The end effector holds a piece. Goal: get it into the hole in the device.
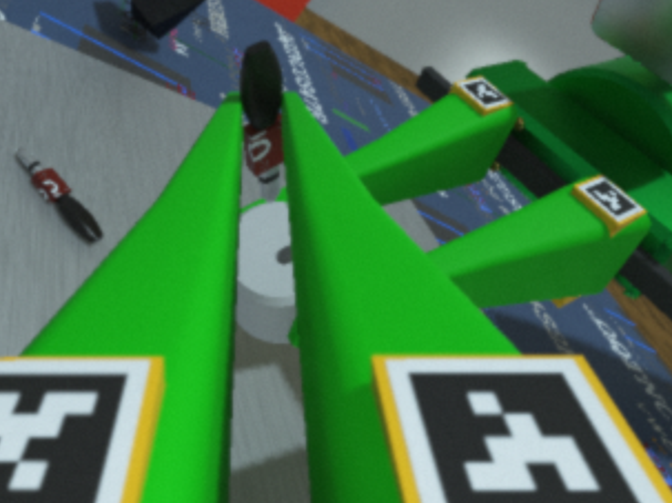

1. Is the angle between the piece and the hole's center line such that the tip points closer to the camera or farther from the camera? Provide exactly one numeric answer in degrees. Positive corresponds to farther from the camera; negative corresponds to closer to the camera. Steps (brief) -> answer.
Tip at (271, 200)
50 mm back along its center line: (258, 59)
If it were straight, that would be at (263, 69)
The difference has a component of 9.8 px farther from the camera
At about 3.13 px/mm, that's 9.8 / 3.13 = 3.1 mm
Its rear end leans asin(3.1 / 50) = 4° that way, so its tip points closer to the camera
Answer: -4
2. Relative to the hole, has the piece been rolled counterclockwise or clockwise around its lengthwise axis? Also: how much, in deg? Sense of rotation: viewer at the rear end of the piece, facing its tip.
1 deg counterclockwise
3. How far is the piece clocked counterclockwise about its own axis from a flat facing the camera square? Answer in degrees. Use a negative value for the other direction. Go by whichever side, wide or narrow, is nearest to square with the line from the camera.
29
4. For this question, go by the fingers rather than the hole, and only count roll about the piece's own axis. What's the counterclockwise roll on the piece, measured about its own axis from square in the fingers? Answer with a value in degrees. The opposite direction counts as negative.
31
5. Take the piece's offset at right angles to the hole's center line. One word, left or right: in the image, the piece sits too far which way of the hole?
left
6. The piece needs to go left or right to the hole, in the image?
Right
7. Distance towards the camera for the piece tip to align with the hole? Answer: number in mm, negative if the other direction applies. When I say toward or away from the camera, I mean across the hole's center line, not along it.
9.4
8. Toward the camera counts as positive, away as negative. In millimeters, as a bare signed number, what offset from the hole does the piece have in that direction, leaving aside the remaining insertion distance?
-9.4
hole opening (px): (287, 254)
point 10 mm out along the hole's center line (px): (286, 234)
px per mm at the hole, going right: 3.7
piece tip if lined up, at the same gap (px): (286, 230)
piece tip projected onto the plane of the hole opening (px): (272, 224)
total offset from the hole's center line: 10.1 mm
